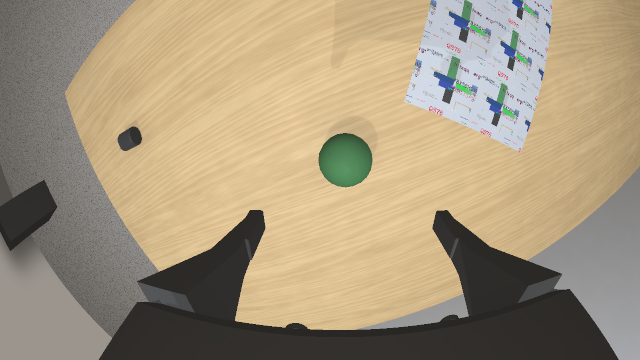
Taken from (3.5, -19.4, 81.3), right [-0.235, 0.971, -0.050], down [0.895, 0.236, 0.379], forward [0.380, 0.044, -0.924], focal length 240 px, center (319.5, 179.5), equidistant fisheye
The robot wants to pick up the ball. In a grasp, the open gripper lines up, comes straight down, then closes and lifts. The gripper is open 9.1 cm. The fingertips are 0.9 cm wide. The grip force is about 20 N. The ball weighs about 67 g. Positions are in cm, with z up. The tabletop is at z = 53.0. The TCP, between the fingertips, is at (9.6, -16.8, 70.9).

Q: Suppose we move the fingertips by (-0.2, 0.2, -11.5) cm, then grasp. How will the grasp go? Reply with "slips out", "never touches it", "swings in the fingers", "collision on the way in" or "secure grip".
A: never touches it

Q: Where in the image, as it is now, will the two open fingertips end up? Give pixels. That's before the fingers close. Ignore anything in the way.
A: (298, 155) and (392, 155)

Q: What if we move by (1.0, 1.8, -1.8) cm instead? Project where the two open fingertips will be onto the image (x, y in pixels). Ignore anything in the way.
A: (298, 224) and (440, 222)

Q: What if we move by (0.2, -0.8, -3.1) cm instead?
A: (264, 194) and (405, 195)

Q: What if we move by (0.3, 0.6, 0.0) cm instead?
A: (274, 227) and (440, 226)

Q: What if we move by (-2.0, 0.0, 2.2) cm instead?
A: (257, 208) and (468, 207)

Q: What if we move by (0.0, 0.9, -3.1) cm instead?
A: (290, 198) and (428, 198)

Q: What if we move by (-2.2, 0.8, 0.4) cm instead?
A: (285, 190) and (465, 190)

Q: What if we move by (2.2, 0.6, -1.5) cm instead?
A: (274, 238) and (418, 238)

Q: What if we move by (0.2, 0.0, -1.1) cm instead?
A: (269, 212) and (426, 212)
